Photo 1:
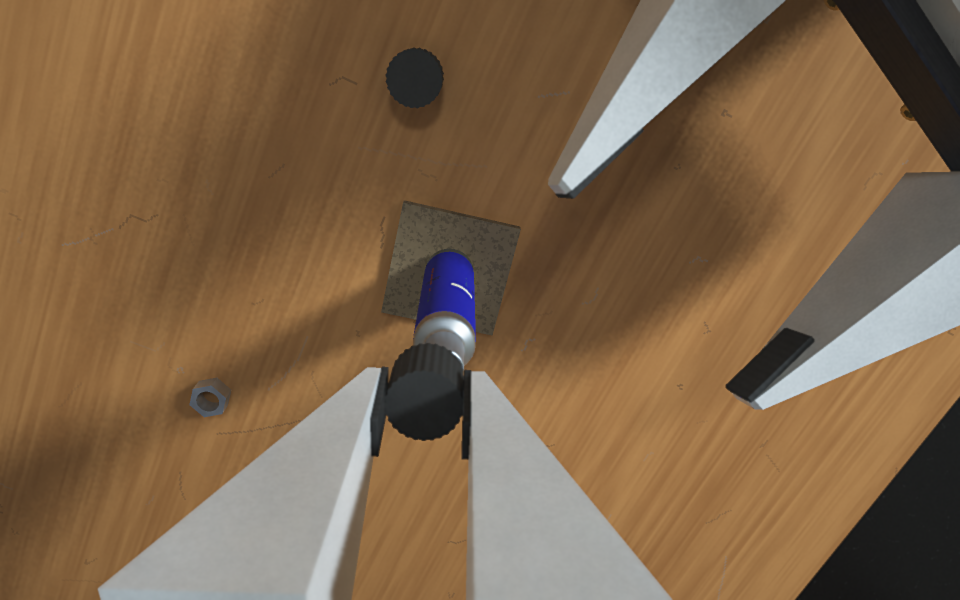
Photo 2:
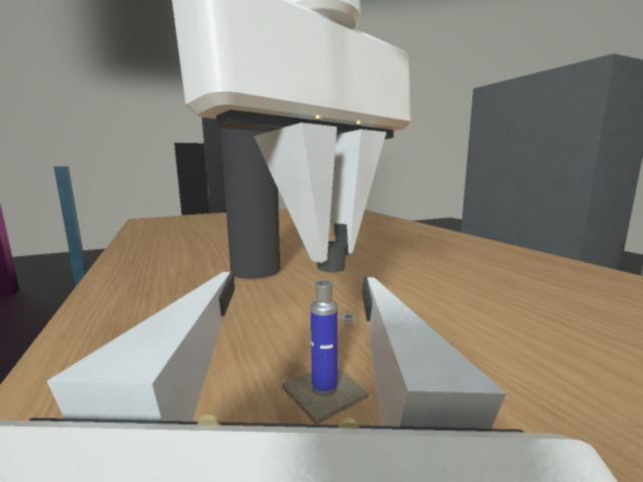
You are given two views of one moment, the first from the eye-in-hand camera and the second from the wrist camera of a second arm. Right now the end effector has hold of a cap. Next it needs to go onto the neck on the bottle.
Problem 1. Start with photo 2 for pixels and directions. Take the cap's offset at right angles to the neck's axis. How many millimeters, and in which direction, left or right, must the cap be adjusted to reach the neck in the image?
5 mm, left

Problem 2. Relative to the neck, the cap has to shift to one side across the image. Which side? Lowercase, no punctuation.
left

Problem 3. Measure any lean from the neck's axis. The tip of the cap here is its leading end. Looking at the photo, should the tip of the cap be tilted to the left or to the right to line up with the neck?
To the right.

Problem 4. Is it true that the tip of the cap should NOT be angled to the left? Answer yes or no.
yes

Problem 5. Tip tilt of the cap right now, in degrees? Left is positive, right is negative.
+1.8°
